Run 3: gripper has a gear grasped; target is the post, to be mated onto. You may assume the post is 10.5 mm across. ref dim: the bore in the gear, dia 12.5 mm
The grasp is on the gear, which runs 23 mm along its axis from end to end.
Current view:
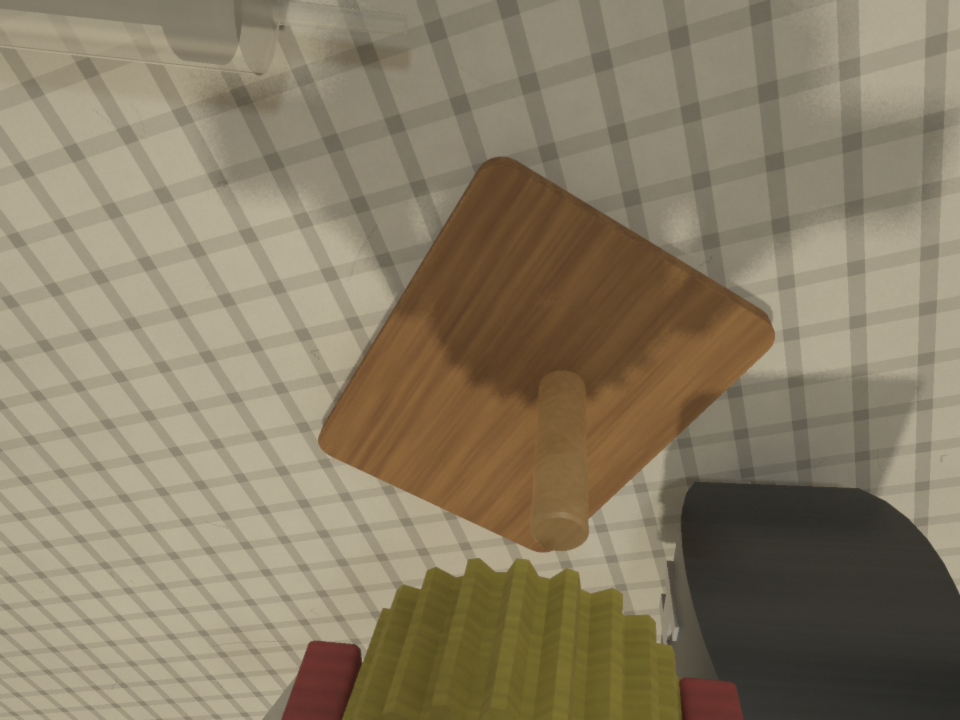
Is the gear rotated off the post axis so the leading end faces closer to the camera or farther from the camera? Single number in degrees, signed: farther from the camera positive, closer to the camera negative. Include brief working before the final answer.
If it were straight, the gear would be seen about 59° from end-on
It's seen about 55° from end-on
Its tail end leans 59 - 55 = 4° closer to the camera, so its leading end points farther from the camera
=> +4
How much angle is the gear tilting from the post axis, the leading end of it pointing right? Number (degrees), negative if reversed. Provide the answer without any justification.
+4
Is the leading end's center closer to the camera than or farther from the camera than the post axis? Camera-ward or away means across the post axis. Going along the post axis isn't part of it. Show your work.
Leading end at [522, 666], post at [559, 534]
Gap along the axis ≈ 21.2 mm
Pushed straight on, it lands at [528, 560]
Its miss has a component of 27.3 px farther from the camera
Scale that way ≈ 3.57 px/mm
Offset = 27.3 / 3.57 = 7.6 mm
=> farther
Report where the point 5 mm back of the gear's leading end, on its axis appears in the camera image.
[518, 693]
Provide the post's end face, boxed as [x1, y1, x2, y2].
[534, 517, 584, 551]
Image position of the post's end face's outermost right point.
[584, 536]
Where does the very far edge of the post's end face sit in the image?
[558, 551]
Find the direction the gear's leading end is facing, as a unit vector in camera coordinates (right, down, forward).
[0.18, -0.52, 0.84]
